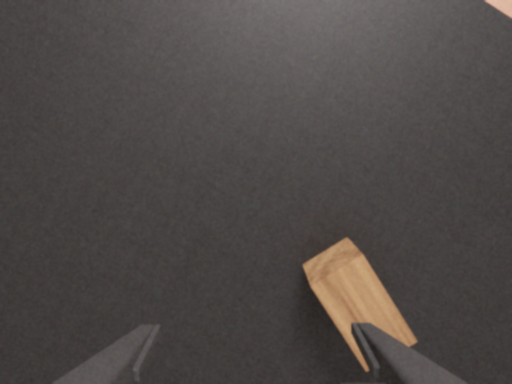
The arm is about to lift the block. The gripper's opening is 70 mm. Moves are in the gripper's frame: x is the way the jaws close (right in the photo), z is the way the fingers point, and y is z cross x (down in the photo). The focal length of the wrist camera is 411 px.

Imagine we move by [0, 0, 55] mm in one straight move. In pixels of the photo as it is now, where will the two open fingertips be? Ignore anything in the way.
[185, 278] and [325, 276]

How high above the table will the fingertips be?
28 mm

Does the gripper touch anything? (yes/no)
yes
